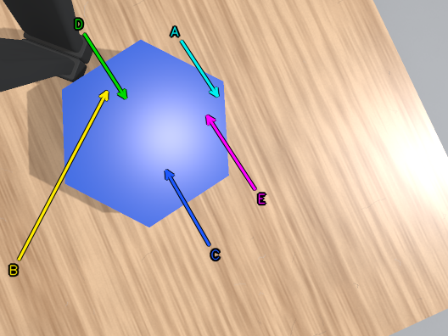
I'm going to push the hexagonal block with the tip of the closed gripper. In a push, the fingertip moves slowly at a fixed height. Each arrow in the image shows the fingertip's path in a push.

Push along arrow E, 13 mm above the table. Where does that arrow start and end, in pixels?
From (254, 189) to (207, 116)

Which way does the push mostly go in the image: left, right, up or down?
up

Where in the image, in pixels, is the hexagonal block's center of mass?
(147, 132)

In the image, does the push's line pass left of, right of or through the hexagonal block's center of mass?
Right of it

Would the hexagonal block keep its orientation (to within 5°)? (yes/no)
no
